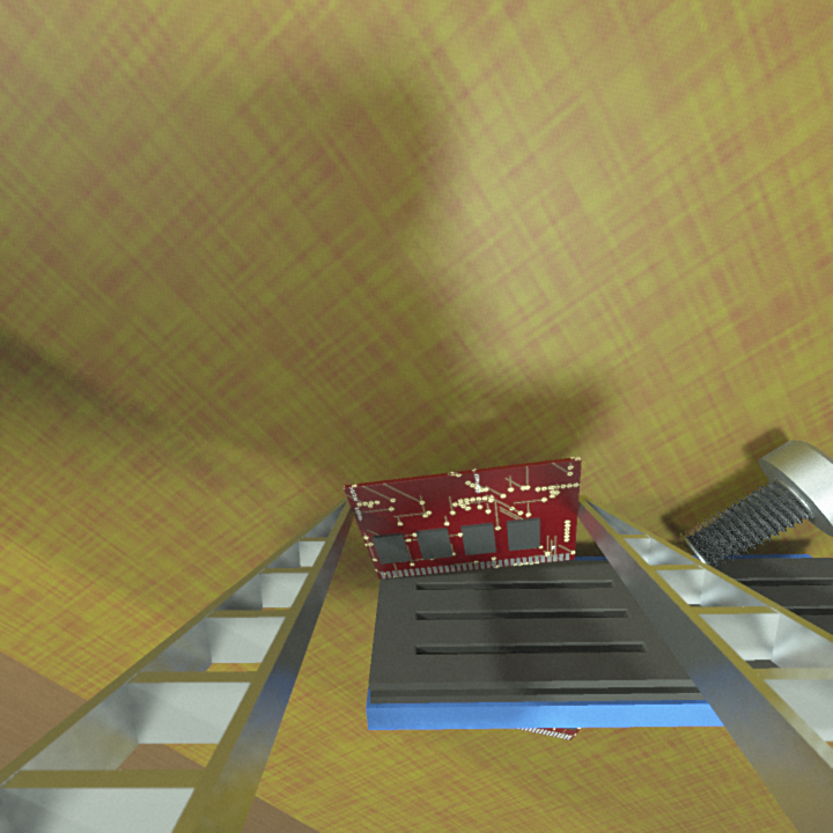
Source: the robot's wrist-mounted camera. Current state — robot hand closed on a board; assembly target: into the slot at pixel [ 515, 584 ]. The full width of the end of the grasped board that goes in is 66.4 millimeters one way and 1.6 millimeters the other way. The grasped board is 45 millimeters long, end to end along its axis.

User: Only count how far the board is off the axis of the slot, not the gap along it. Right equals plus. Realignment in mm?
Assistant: 14.1 mm
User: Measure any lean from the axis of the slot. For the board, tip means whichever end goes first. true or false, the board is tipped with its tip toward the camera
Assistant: false
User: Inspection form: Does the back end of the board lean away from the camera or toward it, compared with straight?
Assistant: The back end leans 13° toward the camera.
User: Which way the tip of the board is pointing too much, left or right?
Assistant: It points too much to the right.
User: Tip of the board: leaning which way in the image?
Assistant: Right
